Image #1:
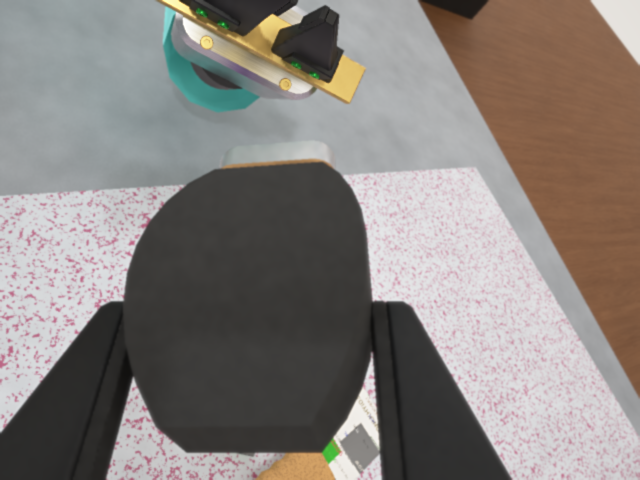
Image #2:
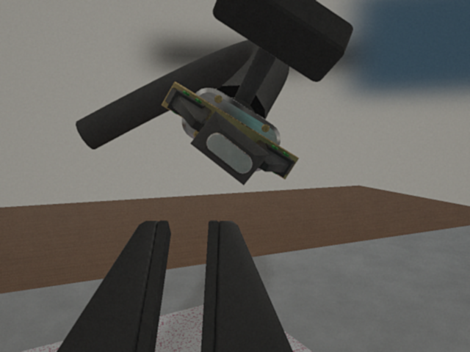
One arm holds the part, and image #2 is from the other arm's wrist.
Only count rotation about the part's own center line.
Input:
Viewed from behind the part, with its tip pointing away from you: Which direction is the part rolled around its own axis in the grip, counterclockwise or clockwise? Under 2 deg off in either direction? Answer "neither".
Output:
counterclockwise

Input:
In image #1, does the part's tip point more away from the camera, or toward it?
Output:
away

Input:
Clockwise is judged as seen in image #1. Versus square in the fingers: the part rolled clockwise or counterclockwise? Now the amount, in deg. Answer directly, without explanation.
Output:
7 deg counterclockwise
